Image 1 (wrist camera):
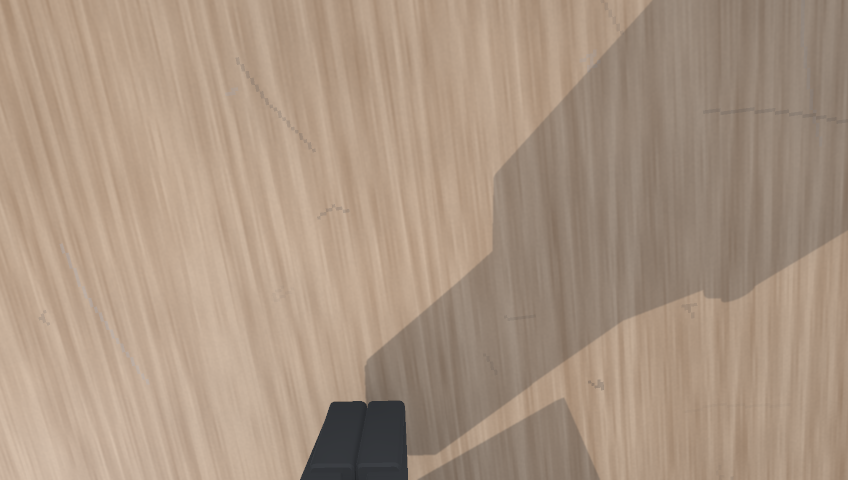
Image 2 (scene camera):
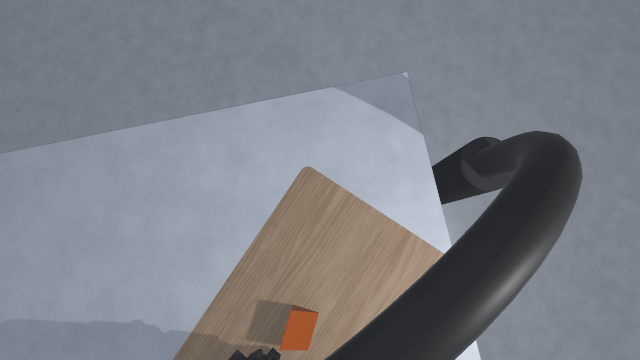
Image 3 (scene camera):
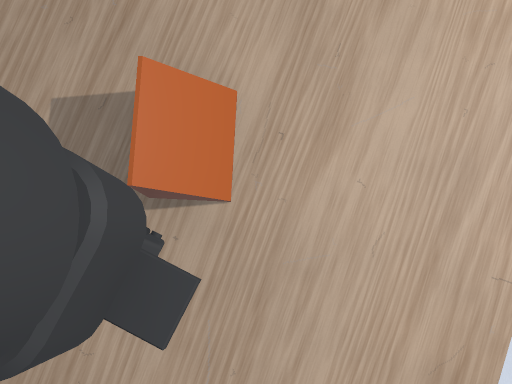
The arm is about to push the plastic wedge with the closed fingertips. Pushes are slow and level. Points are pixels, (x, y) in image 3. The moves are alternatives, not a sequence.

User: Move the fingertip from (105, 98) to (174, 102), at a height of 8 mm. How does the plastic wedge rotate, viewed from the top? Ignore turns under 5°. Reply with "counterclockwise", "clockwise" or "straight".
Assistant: clockwise

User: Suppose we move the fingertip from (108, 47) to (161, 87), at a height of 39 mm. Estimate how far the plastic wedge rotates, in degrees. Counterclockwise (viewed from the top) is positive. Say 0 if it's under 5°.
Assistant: -26

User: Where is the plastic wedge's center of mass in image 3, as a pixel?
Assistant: (177, 136)
